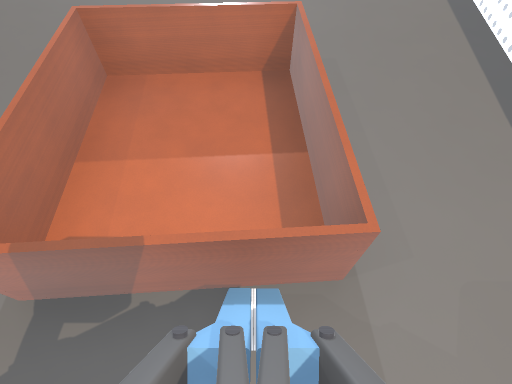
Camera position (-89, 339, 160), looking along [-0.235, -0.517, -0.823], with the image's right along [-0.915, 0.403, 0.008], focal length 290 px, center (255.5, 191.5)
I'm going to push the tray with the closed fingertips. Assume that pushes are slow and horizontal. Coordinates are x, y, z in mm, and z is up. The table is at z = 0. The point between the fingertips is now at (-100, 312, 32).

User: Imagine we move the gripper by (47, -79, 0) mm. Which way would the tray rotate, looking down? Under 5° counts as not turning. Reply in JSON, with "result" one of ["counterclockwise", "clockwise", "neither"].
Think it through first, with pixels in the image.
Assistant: The push goes from (253, 308) to (111, 200).
In the image, it goes mostly left.
The center of mass is at (189, 133). Projected to the push's height, it's at (186, 119).
The push's line passes below the center of mass.
Pushing left, below the center of mass, turns it clockwise.
Answer: {"result": "clockwise"}

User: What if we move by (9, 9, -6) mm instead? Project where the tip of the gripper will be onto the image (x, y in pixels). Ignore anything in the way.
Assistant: (242, 340)

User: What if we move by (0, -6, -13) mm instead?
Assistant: (248, 301)

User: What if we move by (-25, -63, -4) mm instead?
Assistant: (250, 183)

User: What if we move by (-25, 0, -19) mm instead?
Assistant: (299, 296)

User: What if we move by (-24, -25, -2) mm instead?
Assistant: (278, 239)

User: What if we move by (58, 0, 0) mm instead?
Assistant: (112, 372)

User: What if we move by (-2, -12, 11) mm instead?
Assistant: (246, 272)
